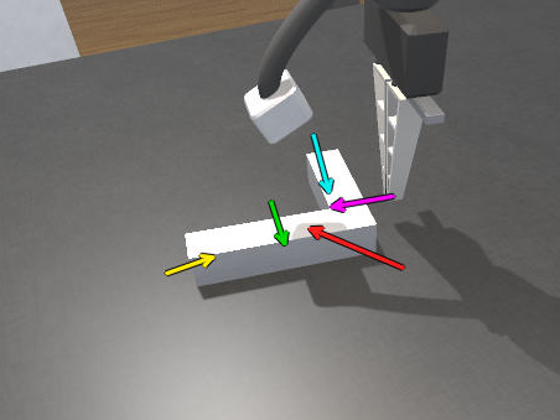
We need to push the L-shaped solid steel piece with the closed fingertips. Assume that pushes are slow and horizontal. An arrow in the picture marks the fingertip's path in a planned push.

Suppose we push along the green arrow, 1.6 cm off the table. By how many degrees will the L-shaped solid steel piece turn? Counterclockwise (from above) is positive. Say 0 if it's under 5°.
13
